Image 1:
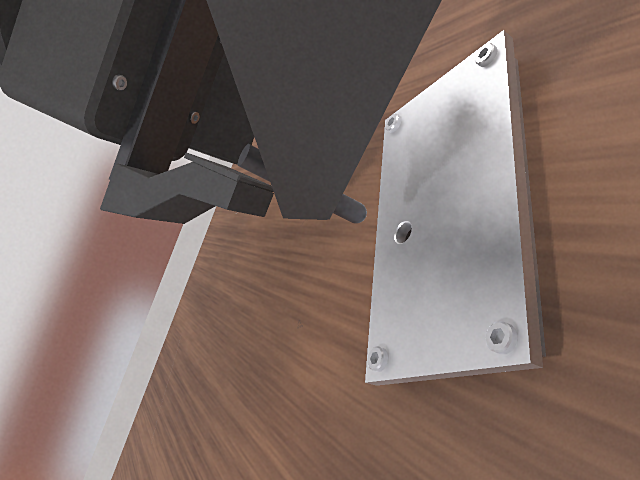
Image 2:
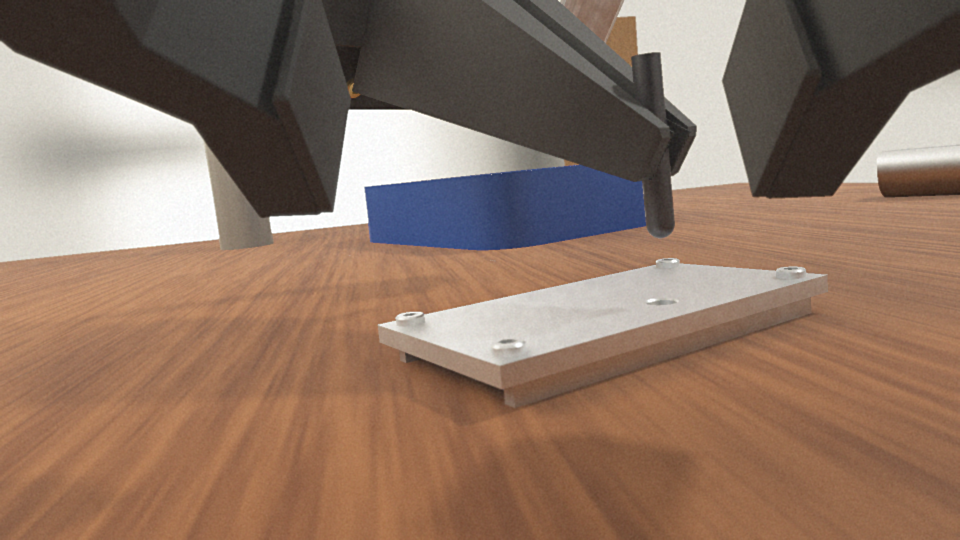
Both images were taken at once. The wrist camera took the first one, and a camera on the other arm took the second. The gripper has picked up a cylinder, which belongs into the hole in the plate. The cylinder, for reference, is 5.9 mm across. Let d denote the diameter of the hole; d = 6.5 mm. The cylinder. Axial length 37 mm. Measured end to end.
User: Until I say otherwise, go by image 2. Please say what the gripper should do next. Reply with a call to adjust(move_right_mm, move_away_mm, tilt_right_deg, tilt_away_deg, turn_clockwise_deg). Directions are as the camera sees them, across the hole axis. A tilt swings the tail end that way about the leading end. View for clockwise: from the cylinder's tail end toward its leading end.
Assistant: adjust(-0.8, 0.2, 1, 1, 0)
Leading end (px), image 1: (364,216)
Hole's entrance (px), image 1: (402,232)
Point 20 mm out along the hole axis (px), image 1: (347,206)
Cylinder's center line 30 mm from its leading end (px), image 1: (270,168)
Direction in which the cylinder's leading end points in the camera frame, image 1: [0.81, 0.37, 0.45]
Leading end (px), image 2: (661,237)
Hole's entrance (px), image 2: (661,301)
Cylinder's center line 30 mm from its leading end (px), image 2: (649,92)
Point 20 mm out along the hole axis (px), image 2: (655,208)
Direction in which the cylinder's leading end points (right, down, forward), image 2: [0.12, 0.98, 0.15]
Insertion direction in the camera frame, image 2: [0.10, 0.99, 0.14]
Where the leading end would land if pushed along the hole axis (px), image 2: (665,301)
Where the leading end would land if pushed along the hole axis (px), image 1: (401,234)
